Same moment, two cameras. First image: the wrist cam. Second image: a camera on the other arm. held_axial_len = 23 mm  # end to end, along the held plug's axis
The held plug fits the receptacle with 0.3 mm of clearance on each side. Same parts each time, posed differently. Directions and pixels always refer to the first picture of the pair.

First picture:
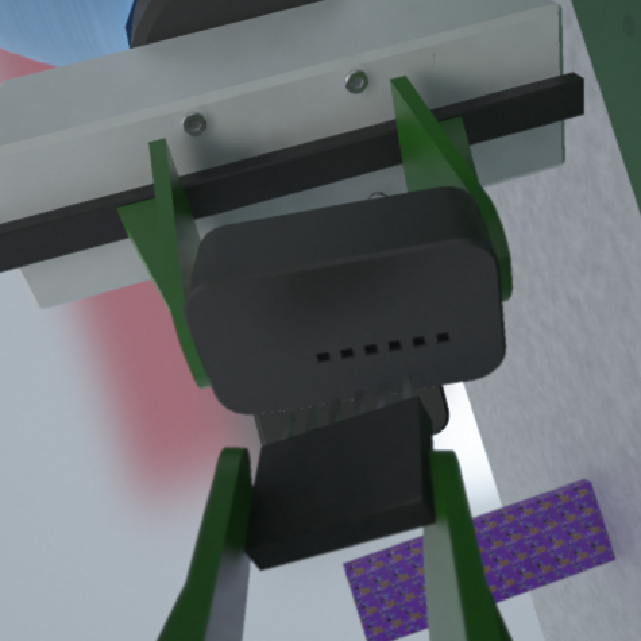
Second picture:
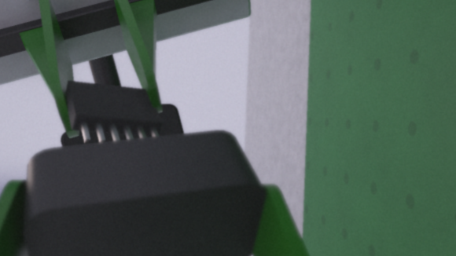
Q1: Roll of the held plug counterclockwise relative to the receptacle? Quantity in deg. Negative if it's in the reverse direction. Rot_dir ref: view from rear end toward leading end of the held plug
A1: 15
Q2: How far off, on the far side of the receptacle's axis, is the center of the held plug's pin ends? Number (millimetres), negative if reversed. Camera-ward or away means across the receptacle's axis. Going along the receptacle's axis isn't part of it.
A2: 0.7
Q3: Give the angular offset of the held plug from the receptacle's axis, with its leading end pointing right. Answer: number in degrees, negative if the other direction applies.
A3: 4
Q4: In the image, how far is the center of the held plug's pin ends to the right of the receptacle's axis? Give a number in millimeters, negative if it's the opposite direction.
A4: -5.4
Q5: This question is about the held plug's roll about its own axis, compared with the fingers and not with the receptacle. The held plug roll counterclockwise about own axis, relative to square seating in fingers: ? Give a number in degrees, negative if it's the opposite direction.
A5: 27
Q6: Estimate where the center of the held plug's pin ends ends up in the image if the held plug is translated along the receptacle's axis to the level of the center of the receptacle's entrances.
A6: (346, 354)
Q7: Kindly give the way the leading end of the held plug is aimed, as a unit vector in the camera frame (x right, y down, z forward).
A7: [0.05, -0.56, 0.82]

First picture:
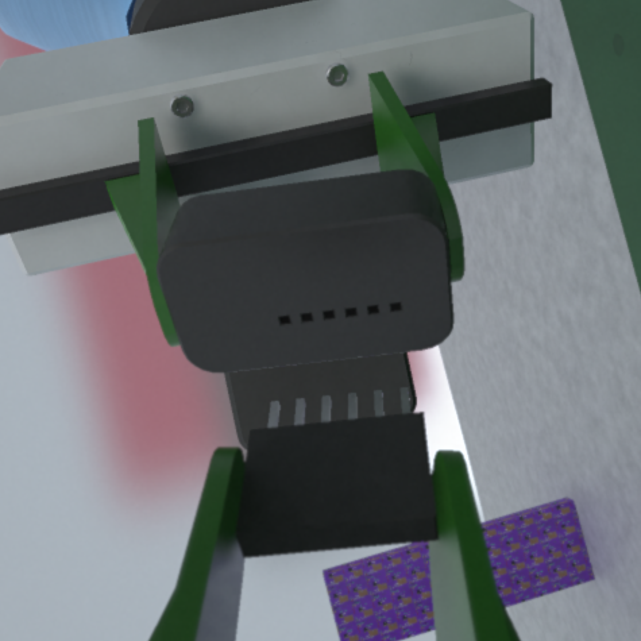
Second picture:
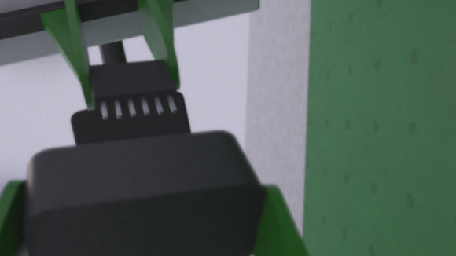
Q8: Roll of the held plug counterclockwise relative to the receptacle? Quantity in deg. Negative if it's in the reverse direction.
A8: 0
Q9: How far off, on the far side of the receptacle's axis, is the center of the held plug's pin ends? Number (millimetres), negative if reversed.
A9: -0.1
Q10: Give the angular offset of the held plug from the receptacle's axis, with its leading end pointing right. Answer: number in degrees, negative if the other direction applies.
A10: 0
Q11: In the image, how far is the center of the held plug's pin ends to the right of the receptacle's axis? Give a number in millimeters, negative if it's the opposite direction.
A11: 0.0
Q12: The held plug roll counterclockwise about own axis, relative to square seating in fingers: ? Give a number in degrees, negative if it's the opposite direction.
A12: 9
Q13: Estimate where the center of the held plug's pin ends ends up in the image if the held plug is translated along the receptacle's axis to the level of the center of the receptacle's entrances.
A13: (340, 313)
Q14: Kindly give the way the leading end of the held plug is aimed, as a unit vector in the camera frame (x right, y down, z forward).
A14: [0.00, -0.57, 0.82]

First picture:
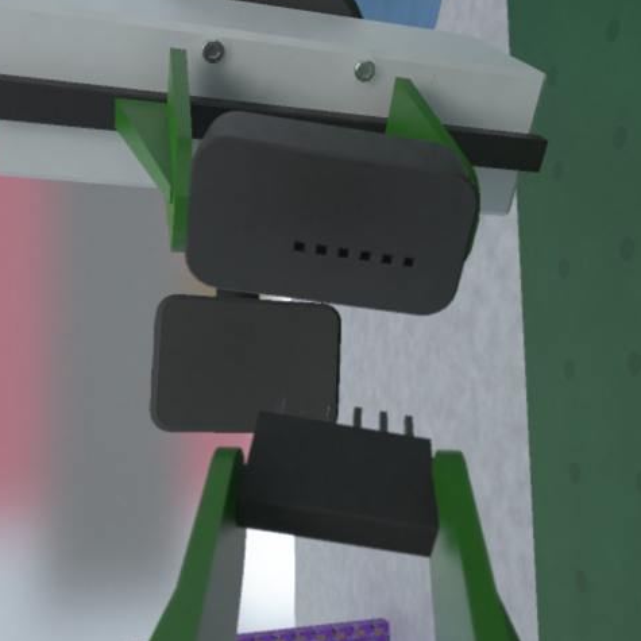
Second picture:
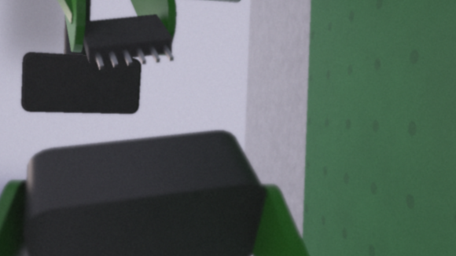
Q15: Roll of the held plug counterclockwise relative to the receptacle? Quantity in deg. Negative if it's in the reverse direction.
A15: -1
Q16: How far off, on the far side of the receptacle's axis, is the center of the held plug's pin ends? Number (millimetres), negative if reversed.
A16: 11.6
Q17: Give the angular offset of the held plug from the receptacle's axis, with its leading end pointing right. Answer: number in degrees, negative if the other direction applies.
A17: 3
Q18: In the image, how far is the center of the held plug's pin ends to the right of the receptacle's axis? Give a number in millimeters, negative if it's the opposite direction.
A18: -2.4
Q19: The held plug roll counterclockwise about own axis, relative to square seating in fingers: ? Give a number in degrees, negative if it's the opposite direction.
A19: -9
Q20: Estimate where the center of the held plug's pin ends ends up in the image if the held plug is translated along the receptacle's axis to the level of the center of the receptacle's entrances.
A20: (342, 320)
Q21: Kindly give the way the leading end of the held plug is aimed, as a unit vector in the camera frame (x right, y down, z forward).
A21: [0.03, -0.45, 0.89]

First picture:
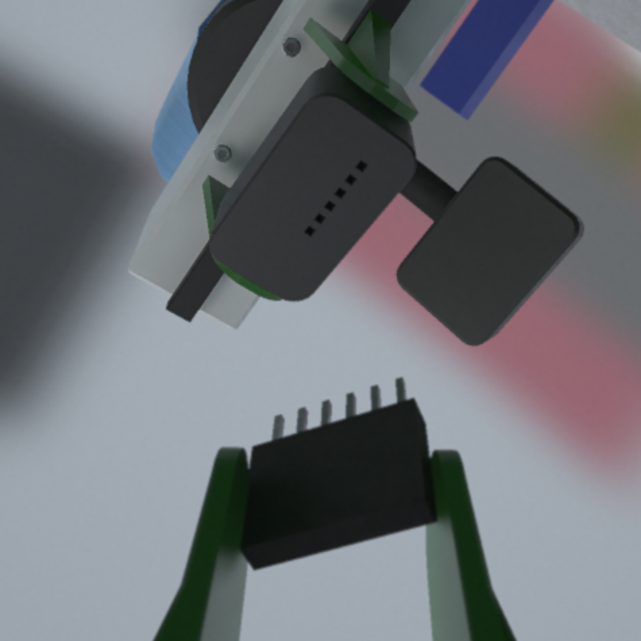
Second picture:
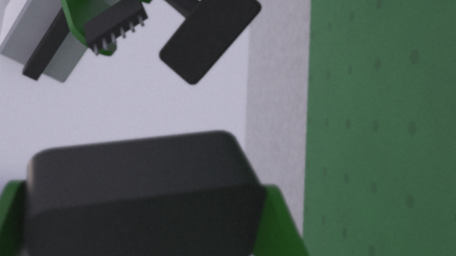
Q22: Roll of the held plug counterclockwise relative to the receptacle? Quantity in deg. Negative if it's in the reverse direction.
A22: -32
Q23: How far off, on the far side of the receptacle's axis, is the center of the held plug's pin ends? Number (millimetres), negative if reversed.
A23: 1.1
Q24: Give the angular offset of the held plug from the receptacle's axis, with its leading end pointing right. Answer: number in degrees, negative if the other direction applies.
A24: 0
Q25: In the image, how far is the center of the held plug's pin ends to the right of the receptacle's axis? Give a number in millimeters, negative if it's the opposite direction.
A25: 1.4
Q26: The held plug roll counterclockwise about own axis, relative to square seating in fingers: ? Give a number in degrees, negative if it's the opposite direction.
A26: 23
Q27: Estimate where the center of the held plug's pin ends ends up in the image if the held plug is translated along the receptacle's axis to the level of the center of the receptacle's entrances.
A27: (342, 204)
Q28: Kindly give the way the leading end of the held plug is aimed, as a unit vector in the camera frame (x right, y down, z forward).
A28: [0.00, -0.54, 0.84]
